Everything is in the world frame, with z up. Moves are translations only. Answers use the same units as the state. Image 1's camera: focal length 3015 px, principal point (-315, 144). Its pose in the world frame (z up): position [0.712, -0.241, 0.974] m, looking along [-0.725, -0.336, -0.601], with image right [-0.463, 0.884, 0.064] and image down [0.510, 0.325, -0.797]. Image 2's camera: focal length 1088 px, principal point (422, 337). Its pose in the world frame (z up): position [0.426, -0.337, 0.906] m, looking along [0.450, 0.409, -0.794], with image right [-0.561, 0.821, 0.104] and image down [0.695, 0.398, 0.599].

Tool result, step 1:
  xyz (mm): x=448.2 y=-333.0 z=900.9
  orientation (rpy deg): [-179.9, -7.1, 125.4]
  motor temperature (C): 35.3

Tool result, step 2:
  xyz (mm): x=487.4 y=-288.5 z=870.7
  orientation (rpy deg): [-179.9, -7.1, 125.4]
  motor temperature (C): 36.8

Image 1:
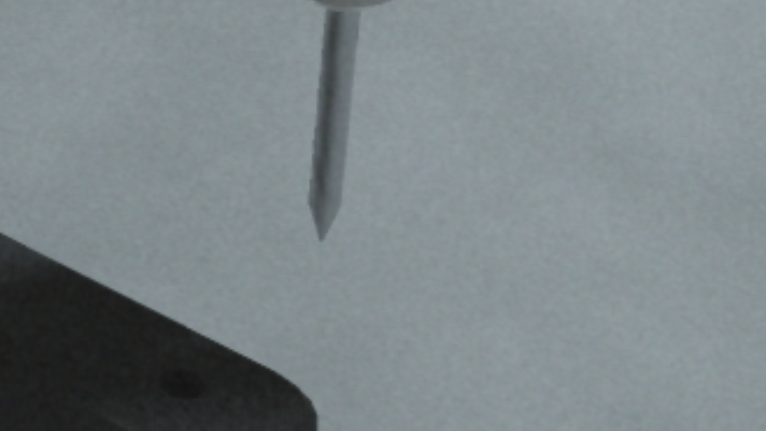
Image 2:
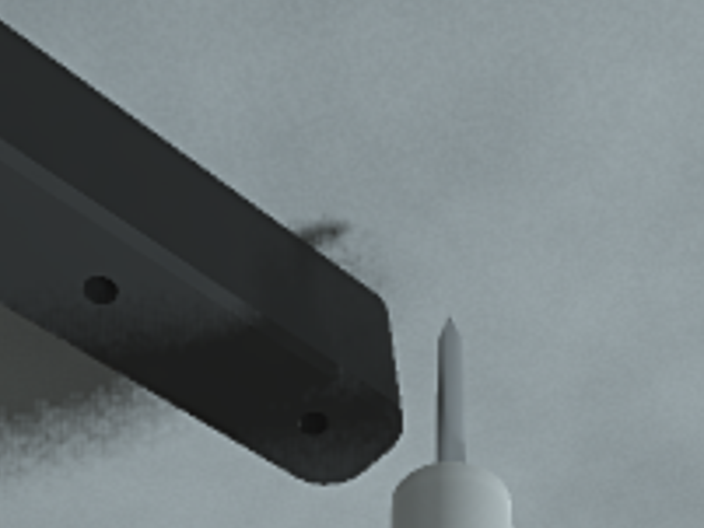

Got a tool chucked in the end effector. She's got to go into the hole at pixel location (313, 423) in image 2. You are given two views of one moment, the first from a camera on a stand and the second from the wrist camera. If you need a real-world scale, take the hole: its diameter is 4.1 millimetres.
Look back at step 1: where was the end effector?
x=448.2 y=-333.0 z=900.9
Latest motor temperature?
36.8 C
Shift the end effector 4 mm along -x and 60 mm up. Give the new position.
x=483.4 y=-288.5 z=930.7
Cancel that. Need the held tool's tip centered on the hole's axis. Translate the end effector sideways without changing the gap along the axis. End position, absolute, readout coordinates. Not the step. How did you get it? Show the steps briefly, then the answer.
Now at x=487.4 y=-288.5 z=870.7
Move by x=24.2 y=-4.8 z=0.0
x: 487.4 + 24.2 = 511.6
y: -288.5 - 4.8 = -293.3
z: 870.7 + 0.0 = 870.7
Final answer: x=511.6 y=-293.3 z=870.7
